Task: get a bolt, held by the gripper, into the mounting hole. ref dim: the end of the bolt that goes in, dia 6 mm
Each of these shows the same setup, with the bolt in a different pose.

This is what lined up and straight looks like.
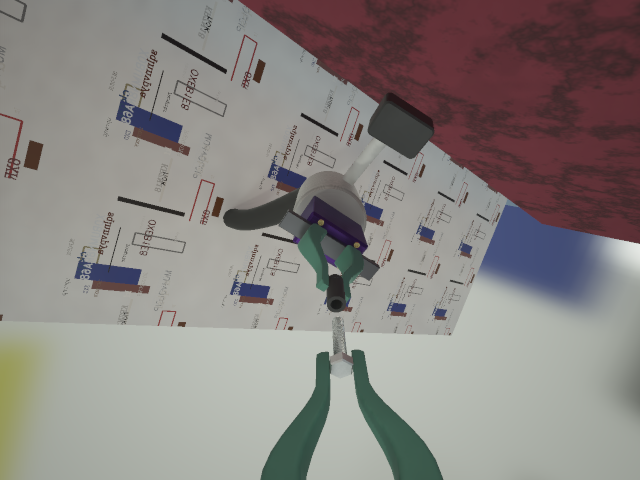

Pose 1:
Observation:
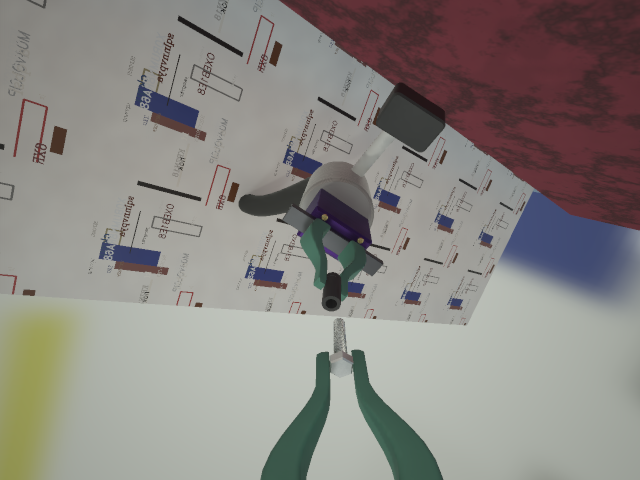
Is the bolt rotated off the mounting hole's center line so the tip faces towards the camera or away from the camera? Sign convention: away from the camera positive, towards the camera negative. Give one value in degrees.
6
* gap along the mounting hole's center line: 15.4 mm
